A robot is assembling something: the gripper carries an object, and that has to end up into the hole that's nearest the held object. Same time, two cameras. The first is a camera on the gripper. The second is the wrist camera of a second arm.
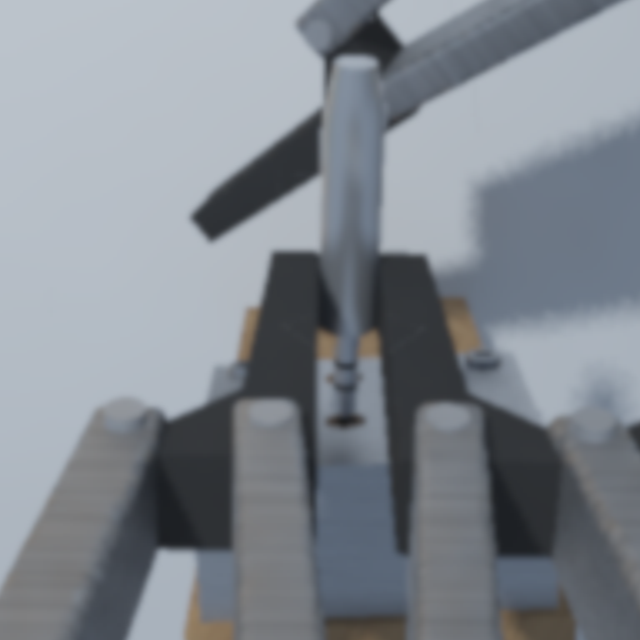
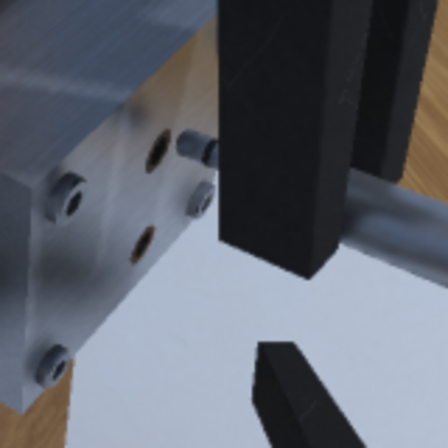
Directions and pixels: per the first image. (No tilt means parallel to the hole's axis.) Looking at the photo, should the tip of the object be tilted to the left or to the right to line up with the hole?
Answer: To the right.
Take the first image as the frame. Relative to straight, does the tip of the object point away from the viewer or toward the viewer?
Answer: away
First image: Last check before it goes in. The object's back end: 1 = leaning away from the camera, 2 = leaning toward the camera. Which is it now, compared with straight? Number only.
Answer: 2
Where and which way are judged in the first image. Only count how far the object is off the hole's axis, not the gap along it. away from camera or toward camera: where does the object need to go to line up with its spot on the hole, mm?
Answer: away from camera, 3.3 mm
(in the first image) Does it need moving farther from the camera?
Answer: Yes.
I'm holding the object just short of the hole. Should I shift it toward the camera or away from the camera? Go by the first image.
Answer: I should shift it away from the camera.
